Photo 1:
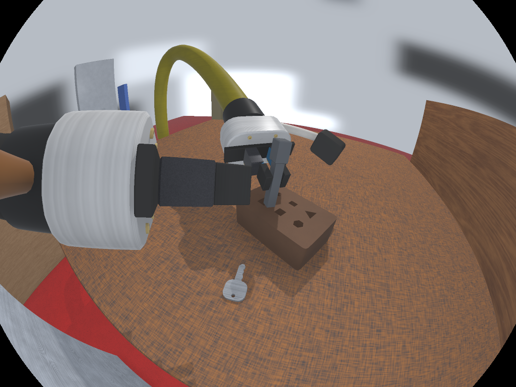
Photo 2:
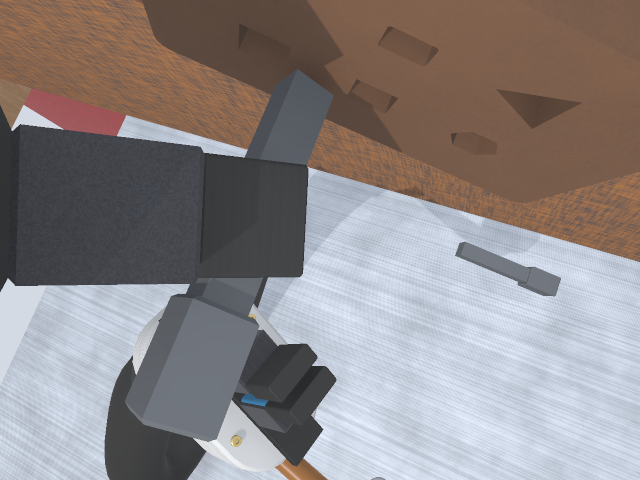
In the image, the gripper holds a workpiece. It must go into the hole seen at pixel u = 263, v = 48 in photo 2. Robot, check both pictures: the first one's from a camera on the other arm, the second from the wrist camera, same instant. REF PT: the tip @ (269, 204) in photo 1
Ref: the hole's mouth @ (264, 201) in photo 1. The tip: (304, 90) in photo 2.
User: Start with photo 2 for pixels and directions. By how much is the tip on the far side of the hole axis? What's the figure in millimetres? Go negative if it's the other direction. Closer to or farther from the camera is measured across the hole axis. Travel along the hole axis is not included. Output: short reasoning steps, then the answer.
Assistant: Photo 2: tip at (304, 90), hole at (263, 48)
Photo 1: tip at (269, 204), hole at (264, 201)
Let g be the gap along the axis, d the offset away from photo 2's camera, and s the offset to the right in photo 2
s ≈ 12.5 mm
In photo 2 it looks 4.1 mm out along the axis: 0.91 g + 0.42 d - 0.02 s = 4.1
In photo 1 it looks -3.6 mm out along the axis: 0.8 g - 0.4 d - 0.44 s = -3.6
Solving: g = 3.6 mm, d = 2.5 mm
Final answer: 2.5

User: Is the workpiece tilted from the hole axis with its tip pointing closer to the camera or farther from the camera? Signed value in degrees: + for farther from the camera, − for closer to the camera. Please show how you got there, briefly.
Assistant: If it were straight, the workpiece would be seen about 67° from end-on
It's seen about 58° from end-on
Its back end leans 67 - 58 = 9° closer to the camera, so its tip points farther from the camera
Final answer: 9

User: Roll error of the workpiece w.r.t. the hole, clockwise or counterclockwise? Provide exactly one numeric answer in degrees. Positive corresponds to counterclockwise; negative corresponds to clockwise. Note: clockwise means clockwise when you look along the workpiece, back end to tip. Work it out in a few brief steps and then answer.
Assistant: Across its tip, its midline runs from (286, 77) to (321, 102)
Matched to the hole, that would run from (283, 81) to (324, 99)
So it's rolled about 21° clockwise
Final answer: -21
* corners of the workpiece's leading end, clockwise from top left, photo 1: (263, 202), (271, 202), (274, 206), (266, 207)
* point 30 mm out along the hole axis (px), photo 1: (265, 181)
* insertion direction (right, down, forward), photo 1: [-0.04, 0.83, 0.56]
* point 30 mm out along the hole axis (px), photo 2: (212, 165)
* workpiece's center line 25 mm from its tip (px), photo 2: (267, 180)
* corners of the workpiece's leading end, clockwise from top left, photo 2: (275, 84), (297, 68), (333, 95), (310, 109)
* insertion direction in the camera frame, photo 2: [0.36, -0.92, 0.13]
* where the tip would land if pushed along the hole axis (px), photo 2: (309, 76)
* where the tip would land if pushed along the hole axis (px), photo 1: (268, 207)
